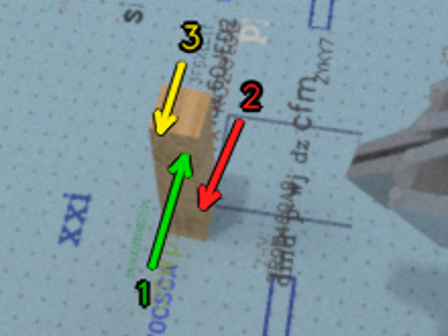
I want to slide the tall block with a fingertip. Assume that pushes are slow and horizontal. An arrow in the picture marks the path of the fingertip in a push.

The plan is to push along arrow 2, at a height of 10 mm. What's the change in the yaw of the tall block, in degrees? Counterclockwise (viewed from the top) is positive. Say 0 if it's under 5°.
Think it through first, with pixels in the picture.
The push goes from [239, 122] to [203, 206].
In the picture, it goes mostly down.
The center of mass is at [185, 168]. Projected to the push's height, it's at [189, 209].
The push's line passes right of the center of mass.
Pushing down, right of the center of mass, turns it clockwise.
Answer: -43
